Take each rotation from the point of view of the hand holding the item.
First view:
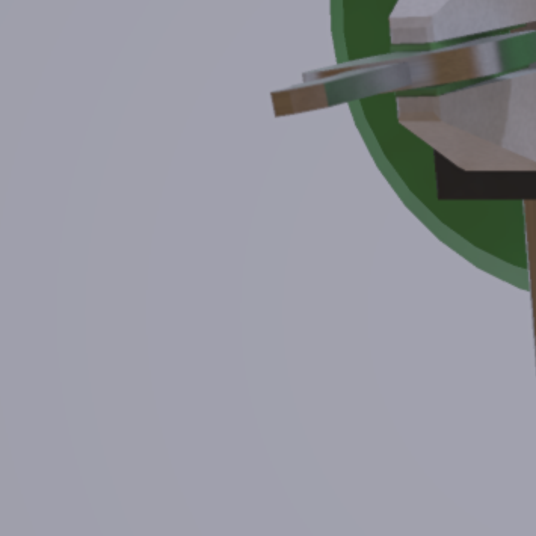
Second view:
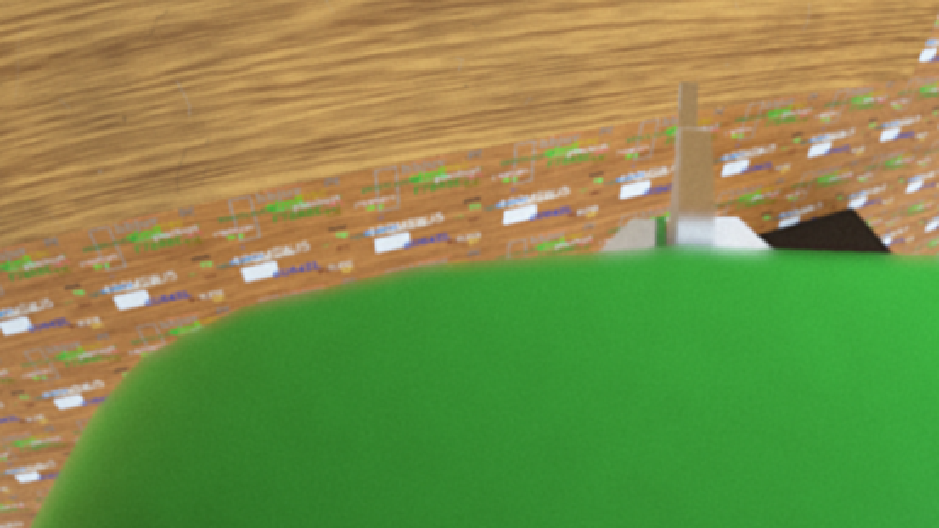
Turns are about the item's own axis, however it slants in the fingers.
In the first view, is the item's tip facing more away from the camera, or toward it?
Toward

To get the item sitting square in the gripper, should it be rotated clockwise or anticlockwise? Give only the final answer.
Anticlockwise

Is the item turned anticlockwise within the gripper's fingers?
No
